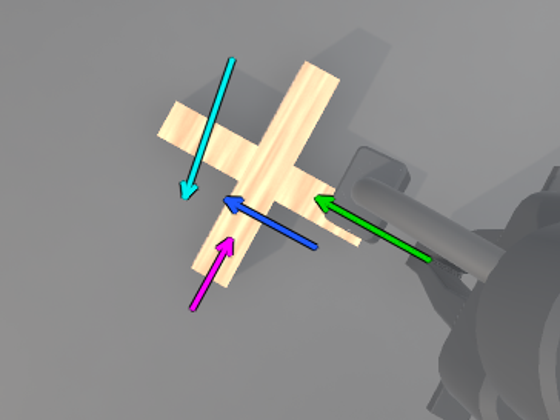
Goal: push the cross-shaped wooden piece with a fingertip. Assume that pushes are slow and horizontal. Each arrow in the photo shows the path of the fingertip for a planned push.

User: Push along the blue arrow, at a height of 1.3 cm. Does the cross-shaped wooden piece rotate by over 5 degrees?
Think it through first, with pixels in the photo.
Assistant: The push goes from [314, 247] to [227, 199].
In the photo, it goes mostly left.
The center of mass is at [265, 173].
The push's line passes below the center of mass.
Pushing left, below the center of mass, turns it clockwise.
Answer: Yes
